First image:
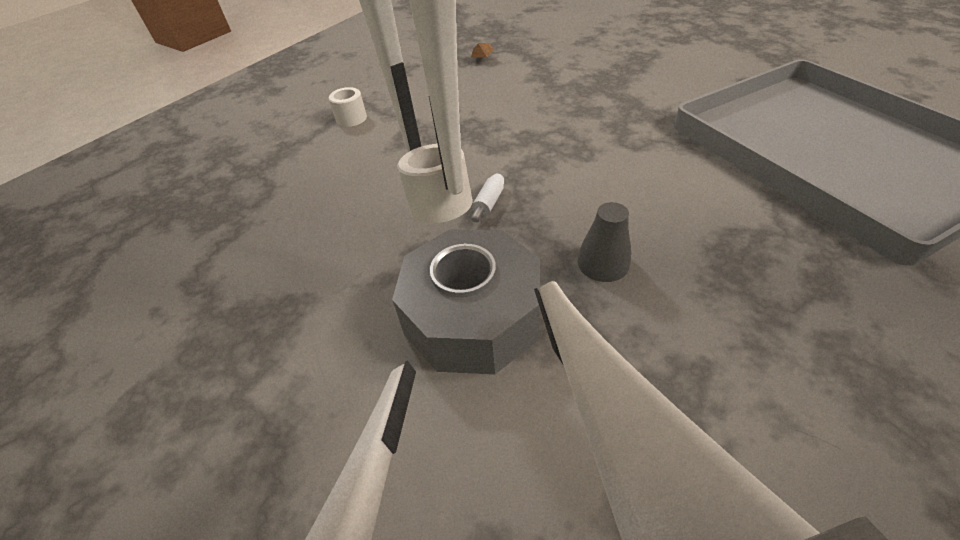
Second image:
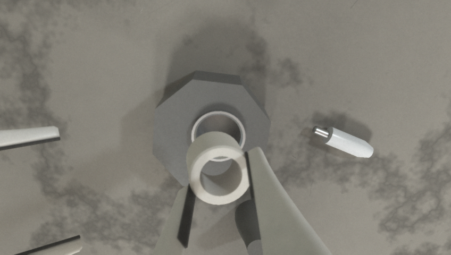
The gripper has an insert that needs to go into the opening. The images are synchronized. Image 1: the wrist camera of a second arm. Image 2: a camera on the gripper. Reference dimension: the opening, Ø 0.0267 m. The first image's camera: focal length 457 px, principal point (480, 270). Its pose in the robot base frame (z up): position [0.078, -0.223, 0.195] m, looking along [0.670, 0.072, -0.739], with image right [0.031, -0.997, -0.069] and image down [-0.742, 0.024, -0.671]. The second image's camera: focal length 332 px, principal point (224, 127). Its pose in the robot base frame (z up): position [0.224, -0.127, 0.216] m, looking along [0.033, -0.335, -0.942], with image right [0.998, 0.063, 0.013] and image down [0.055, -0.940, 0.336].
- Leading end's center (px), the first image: (441, 205)
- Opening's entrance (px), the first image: (462, 266)
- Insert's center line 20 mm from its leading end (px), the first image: (430, 161)
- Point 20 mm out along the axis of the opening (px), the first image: (458, 237)
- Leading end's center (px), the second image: (214, 158)
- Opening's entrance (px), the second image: (218, 137)
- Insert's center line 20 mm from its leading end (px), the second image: (220, 174)
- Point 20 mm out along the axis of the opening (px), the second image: (218, 150)
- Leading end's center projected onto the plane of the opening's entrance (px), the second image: (215, 129)
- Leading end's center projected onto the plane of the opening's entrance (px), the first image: (452, 270)
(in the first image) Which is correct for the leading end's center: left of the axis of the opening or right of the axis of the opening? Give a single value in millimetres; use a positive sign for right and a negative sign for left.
-5.2
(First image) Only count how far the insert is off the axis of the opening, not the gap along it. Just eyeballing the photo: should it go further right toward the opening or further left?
It should go further right.
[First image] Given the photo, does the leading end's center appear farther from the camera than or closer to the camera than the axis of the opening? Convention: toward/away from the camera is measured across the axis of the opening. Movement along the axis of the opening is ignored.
Closer
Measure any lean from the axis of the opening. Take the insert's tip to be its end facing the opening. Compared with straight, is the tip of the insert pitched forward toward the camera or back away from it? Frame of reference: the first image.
The tip is pitched forward toward the camera.
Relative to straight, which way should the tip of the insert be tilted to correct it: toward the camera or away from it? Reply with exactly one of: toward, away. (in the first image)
away
